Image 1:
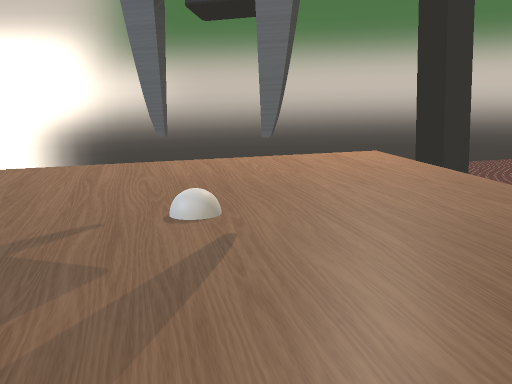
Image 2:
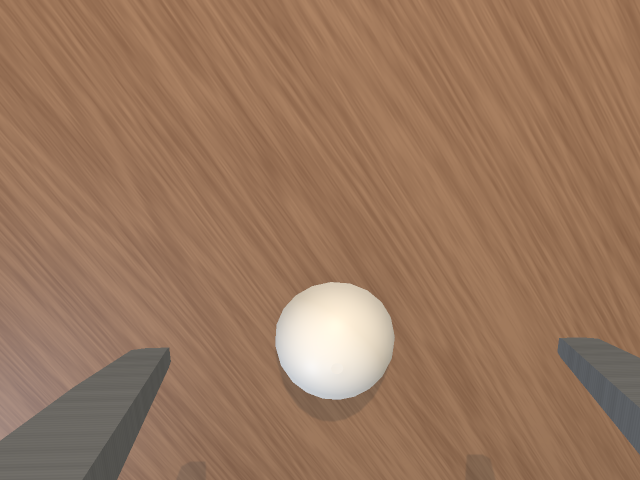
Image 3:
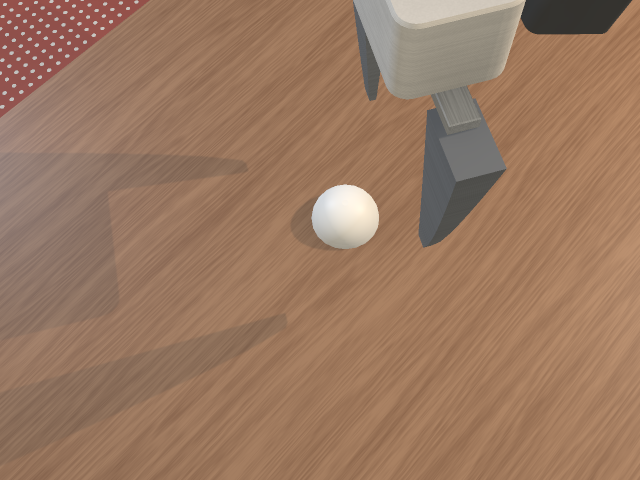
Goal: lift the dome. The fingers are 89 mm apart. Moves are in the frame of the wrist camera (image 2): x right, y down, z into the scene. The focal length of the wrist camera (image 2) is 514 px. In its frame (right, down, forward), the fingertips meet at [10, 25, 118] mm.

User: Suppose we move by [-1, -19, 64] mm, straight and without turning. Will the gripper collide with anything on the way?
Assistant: Yes

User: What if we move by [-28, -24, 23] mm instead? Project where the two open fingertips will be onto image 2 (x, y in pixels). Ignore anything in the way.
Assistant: [93, 249] and [418, 241]

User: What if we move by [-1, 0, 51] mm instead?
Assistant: [211, 320] and [482, 313]
